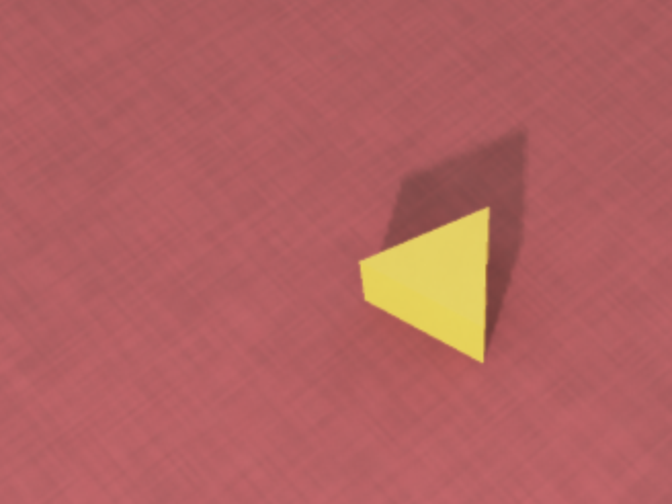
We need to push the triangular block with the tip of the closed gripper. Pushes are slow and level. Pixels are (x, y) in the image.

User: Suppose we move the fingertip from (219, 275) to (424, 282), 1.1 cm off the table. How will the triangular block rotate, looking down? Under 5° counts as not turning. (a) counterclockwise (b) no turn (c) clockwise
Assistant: b

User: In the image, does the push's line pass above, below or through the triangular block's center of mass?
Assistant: Through it

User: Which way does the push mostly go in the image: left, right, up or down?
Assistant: right
